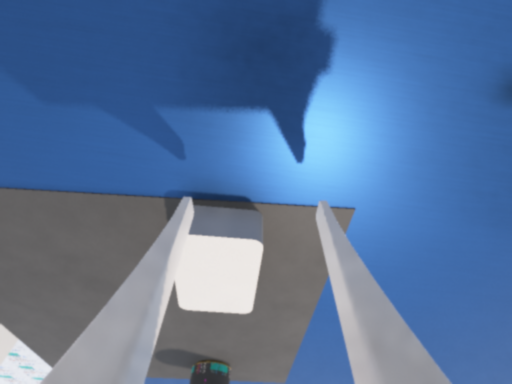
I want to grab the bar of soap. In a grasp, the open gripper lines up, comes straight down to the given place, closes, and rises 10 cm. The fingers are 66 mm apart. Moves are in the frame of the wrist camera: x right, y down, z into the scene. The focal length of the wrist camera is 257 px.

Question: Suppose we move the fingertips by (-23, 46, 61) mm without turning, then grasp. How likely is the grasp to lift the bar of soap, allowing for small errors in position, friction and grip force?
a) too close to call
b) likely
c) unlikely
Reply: a
